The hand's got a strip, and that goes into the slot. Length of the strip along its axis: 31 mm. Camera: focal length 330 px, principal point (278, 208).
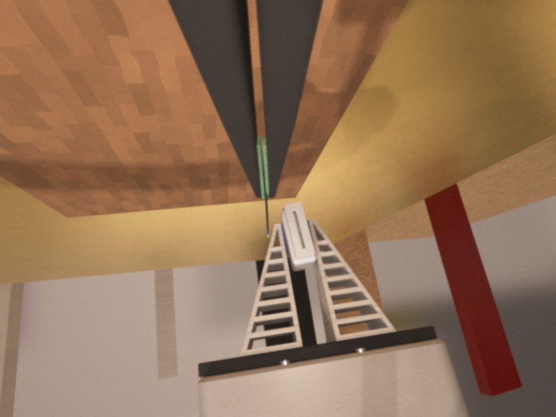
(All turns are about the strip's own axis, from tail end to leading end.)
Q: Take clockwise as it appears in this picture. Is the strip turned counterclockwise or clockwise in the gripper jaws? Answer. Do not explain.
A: Counterclockwise
